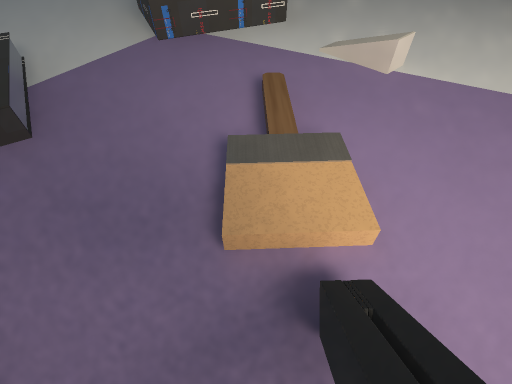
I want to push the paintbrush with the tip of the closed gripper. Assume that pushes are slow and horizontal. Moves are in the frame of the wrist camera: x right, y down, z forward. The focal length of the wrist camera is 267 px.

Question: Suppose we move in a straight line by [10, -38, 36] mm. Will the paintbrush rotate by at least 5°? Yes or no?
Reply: Yes

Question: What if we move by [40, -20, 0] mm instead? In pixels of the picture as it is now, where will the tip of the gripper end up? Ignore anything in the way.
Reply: [457, 251]
